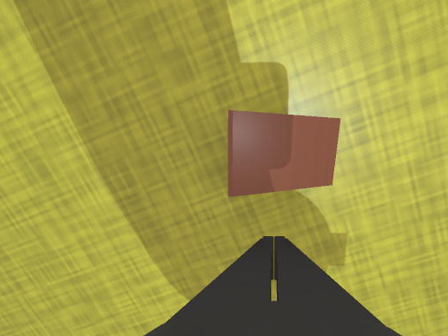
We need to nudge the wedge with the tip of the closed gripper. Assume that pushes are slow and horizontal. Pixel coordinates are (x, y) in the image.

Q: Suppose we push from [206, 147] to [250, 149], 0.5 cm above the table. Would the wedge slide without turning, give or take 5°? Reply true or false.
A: true
